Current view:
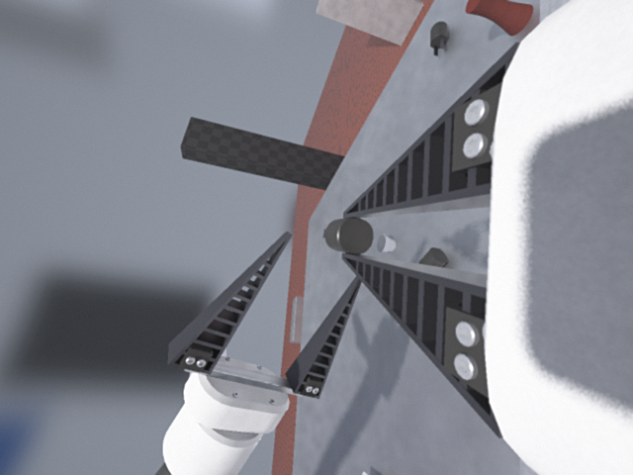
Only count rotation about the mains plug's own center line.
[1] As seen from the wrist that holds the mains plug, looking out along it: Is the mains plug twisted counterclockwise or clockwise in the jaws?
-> Clockwise
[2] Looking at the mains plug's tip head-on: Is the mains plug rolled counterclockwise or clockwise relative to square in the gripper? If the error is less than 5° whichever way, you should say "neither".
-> Counterclockwise
